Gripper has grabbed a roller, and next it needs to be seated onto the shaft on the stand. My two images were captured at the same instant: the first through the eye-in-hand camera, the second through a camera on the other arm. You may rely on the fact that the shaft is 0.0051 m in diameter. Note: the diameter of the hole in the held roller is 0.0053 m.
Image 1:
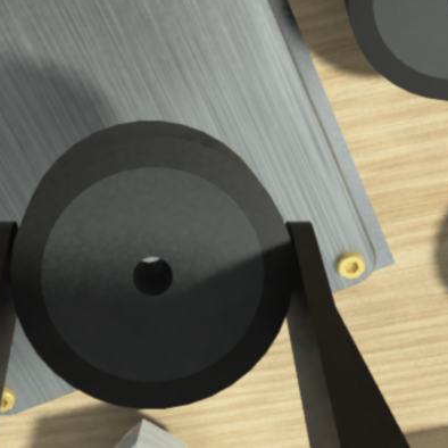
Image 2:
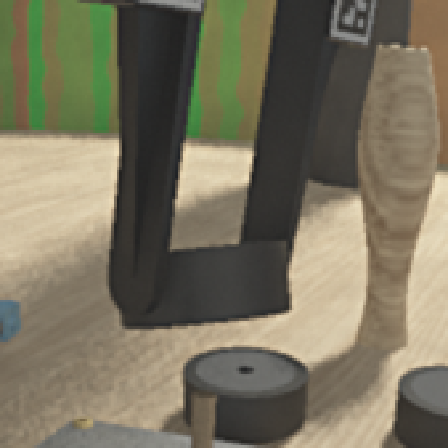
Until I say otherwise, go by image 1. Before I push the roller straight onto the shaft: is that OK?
Not yet. Tilt the roller's rear end 13.4° to the far side, pivoting on its leading end. Move the roller 2.3 mm left and 2.4 mm to the far side. Then guide it straight on.
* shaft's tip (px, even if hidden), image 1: (135,209)
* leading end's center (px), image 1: (149,244)
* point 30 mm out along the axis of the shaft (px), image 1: (131,310)
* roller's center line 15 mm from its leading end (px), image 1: (152,275)
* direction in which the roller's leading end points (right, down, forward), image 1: [-0.03, -0.17, 0.98]
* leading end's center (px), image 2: (206,319)
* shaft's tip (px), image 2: (204,394)
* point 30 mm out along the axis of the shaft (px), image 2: (210,259)
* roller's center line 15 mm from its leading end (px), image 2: (199,251)
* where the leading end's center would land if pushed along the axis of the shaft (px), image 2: (203,389)
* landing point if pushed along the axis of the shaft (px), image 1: (149,196)

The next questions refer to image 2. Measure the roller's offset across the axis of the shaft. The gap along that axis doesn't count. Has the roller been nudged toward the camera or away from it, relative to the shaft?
Away from it

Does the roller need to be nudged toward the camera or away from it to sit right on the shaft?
Toward it
